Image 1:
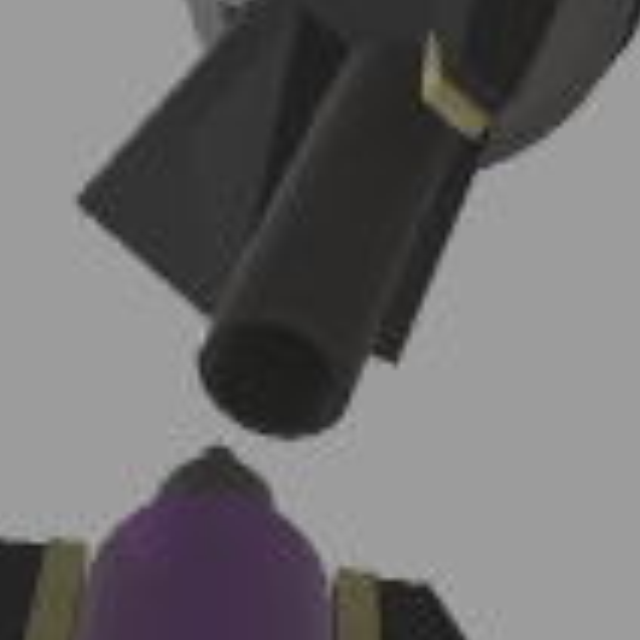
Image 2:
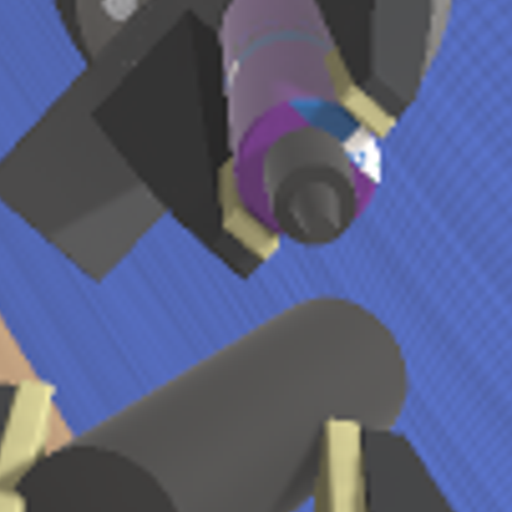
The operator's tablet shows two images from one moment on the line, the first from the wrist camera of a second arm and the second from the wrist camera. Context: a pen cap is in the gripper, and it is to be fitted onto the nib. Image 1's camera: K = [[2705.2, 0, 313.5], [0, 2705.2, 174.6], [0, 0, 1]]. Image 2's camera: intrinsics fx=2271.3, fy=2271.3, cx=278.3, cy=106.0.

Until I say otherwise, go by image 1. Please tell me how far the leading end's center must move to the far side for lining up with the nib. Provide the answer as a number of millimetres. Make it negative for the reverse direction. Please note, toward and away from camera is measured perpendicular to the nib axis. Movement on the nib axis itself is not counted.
-3

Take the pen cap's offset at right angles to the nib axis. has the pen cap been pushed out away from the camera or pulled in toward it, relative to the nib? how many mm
pushed out away from the camera, 3 mm

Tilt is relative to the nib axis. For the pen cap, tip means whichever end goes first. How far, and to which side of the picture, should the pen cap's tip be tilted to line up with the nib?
15° to the right

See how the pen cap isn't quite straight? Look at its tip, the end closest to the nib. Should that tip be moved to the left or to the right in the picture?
Right

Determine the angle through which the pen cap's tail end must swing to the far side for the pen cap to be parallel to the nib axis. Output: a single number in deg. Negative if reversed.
19

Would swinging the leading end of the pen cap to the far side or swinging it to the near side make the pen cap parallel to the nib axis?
Near side

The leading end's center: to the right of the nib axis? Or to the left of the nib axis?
Right

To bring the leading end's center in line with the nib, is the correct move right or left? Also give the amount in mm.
Left, 4 mm
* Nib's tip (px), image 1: [218, 463]
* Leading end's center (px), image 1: [272, 376]
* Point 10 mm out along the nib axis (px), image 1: [222, 414]
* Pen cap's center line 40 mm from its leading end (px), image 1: [395, 117]
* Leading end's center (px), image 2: [333, 374]
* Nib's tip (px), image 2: [320, 230]
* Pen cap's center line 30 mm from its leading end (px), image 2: [181, 483]
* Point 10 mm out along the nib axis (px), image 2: [327, 259]
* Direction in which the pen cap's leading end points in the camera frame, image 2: [0.36, -0.14, 0.92]
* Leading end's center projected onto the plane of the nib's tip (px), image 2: [313, 278]
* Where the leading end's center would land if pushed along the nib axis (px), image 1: [269, 505]
